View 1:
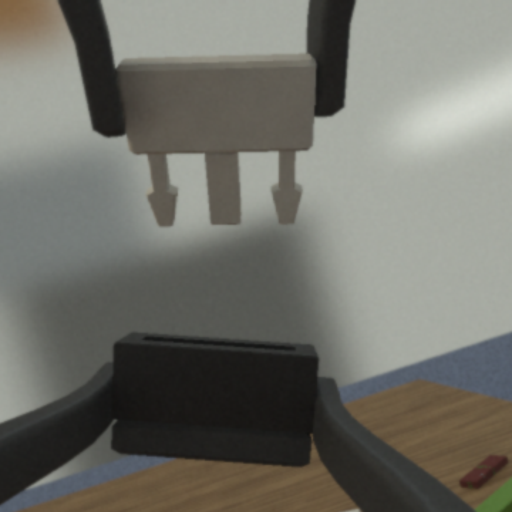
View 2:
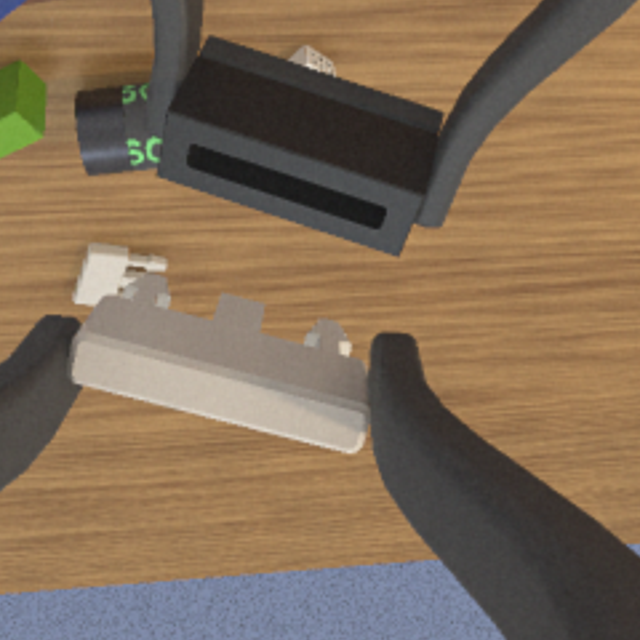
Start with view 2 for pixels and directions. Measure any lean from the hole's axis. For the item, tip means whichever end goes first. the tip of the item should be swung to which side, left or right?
right

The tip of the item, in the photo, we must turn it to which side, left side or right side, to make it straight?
right

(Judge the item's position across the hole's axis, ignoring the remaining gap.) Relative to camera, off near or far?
Far

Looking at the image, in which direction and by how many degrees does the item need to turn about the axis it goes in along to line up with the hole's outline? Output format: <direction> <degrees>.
clockwise 2

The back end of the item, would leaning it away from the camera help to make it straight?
Yes

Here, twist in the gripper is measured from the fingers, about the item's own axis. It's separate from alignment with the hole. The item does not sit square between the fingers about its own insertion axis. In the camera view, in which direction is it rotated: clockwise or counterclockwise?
Clockwise

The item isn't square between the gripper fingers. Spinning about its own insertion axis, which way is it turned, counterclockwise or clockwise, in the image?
clockwise
